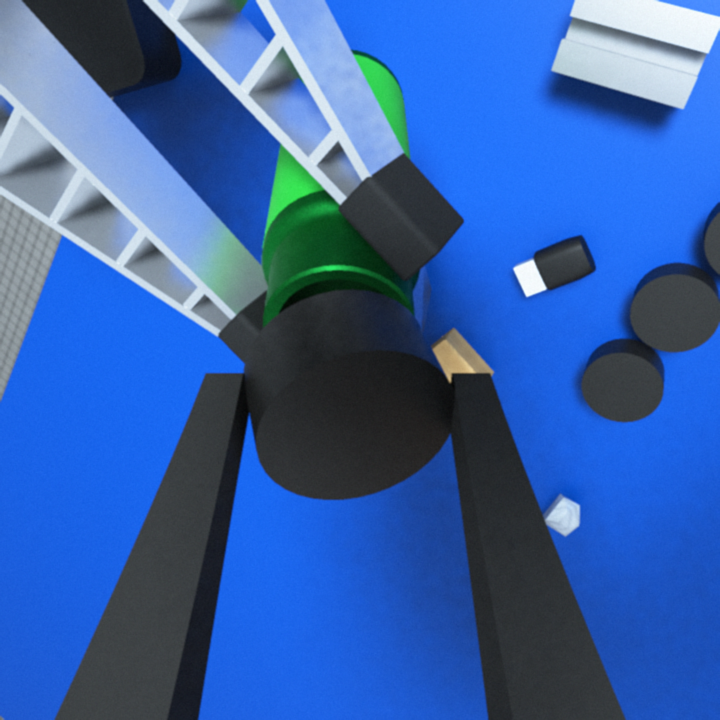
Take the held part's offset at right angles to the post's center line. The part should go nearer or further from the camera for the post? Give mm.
Further, 3.0 mm.
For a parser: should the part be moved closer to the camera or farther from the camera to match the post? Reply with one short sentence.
It should be moved farther from the camera.
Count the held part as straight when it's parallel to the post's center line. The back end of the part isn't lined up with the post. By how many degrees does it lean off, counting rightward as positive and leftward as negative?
+14°
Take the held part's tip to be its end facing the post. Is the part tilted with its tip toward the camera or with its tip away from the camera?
It's tilted 4° with its tip away from the camera.
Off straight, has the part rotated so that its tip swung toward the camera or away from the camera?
Away from the camera
